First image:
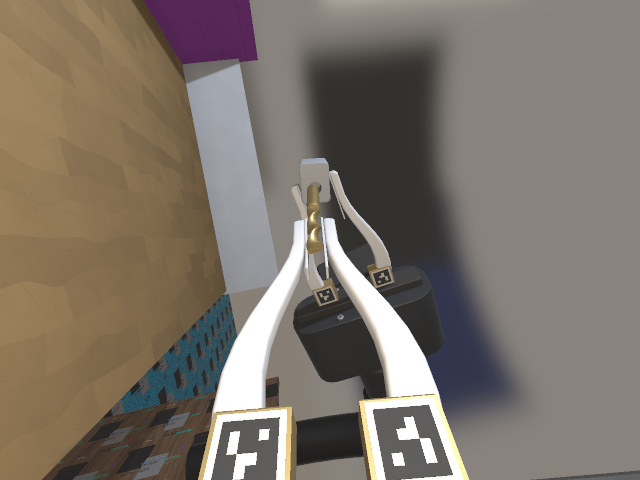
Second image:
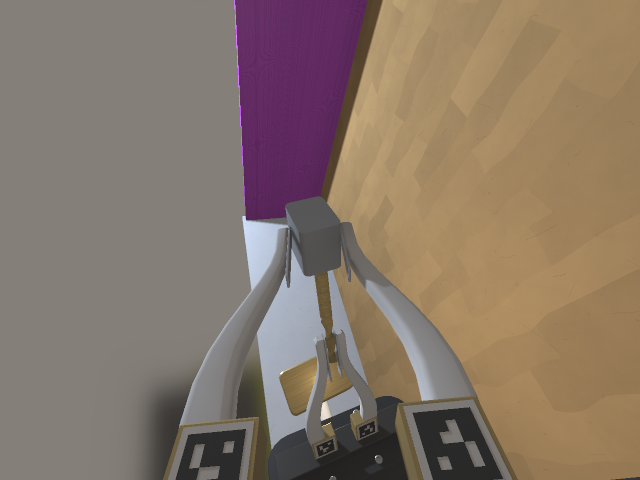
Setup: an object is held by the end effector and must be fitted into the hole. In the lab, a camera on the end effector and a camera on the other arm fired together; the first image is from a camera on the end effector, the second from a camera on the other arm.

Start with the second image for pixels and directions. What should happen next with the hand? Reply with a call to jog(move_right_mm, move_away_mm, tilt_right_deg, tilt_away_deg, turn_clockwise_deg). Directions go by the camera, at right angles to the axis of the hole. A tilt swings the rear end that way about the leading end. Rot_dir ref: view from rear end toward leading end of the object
jog(-1.3, -1.2, -2, 7, 0)
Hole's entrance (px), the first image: [315, 188]
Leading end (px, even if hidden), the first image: [312, 189]
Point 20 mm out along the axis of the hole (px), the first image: [315, 194]
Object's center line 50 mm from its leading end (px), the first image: [314, 225]
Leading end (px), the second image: [320, 270]
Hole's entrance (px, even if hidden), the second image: [317, 260]
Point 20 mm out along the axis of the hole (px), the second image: [319, 288]
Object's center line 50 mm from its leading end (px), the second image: [328, 337]
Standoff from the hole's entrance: 0.008 m
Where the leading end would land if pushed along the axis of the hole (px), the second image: [319, 258]
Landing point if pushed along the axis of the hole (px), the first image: [312, 187]
